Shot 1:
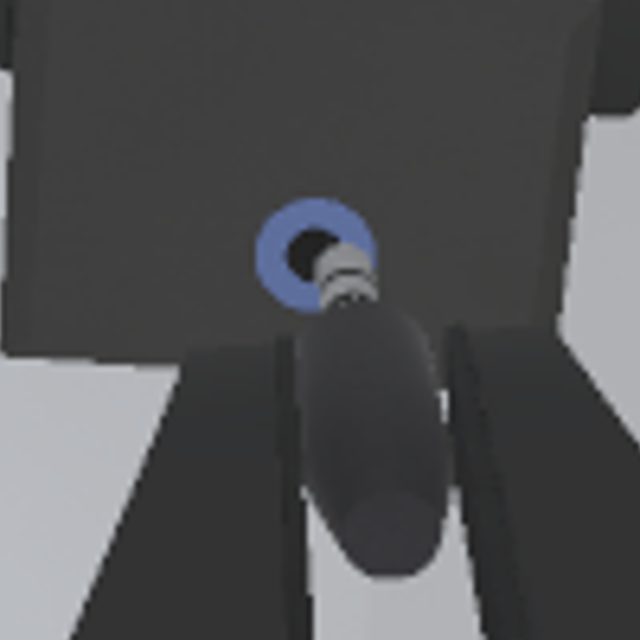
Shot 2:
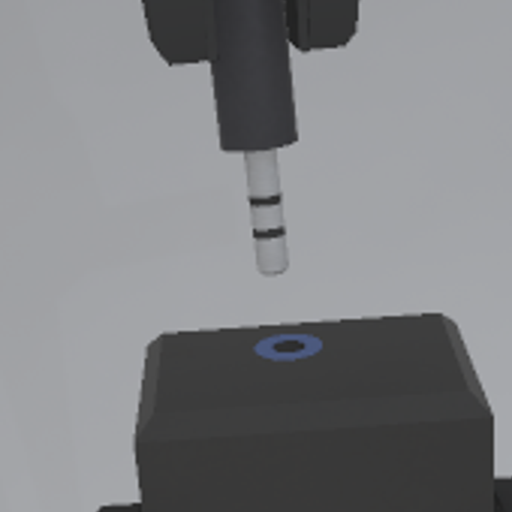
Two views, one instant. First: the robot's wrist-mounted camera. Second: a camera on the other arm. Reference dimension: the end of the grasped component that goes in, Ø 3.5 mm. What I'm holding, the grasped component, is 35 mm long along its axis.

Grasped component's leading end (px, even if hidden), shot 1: (343, 266)
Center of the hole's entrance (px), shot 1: (315, 255)
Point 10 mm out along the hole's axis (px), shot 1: (319, 308)
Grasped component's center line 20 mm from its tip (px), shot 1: (368, 409)
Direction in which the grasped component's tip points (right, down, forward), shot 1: [-0.07, -0.47, 0.88]
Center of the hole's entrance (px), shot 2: (288, 346)
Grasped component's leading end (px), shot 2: (273, 272)
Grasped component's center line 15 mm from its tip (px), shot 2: (258, 134)
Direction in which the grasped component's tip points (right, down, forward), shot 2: [0.12, 0.91, 0.41]
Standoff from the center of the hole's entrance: 0.010 m
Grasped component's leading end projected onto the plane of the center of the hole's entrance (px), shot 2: (279, 357)
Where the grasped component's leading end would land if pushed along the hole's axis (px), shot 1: (337, 214)
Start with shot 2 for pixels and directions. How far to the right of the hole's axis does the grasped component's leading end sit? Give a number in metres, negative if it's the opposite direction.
-0.001
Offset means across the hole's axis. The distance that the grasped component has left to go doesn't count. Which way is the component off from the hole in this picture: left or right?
left
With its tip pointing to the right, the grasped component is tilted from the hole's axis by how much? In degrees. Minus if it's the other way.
2
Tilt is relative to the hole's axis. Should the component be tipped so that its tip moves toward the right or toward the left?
Its tip should move toward the left.
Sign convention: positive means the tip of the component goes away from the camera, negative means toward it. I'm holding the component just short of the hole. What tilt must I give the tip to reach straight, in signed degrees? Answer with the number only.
4
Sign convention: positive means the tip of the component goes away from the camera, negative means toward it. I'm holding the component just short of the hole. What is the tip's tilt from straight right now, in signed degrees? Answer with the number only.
-4
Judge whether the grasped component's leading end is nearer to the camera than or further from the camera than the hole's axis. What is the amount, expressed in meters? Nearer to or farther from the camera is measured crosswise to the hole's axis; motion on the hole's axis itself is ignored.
0.003 m nearer
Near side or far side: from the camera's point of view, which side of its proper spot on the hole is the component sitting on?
Near side
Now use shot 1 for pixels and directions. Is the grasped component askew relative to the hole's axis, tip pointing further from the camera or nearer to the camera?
Nearer
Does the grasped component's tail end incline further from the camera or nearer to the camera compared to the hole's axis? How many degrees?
4° further
